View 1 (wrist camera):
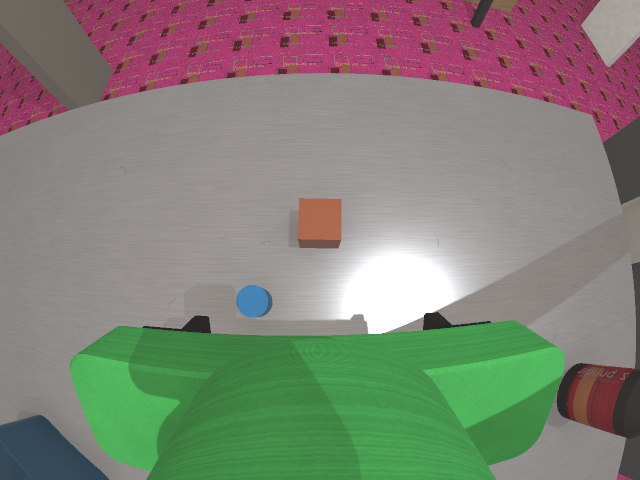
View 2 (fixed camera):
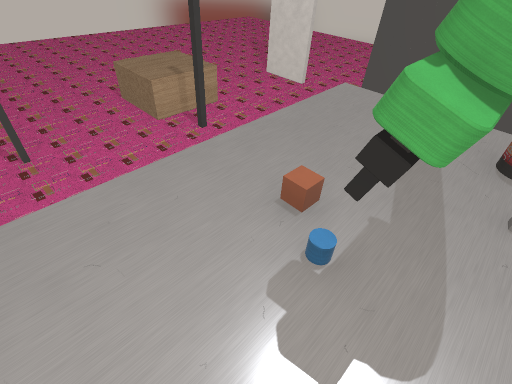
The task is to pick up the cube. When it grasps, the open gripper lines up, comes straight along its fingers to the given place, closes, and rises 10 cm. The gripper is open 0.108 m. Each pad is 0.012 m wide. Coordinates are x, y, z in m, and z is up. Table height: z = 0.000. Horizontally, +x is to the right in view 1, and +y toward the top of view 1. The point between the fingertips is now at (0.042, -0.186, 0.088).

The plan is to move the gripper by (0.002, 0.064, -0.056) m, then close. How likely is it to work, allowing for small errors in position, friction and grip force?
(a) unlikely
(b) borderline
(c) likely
b

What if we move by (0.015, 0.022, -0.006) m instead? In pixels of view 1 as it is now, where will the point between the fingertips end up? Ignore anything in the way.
(345, 284)

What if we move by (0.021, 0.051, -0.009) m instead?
(355, 232)

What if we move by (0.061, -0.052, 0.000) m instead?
(432, 419)

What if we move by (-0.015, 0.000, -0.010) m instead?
(288, 326)

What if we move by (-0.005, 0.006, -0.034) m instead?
(308, 315)

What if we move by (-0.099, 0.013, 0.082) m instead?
(25, 274)

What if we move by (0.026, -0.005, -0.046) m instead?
(357, 331)

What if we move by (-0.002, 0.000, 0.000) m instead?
(312, 327)
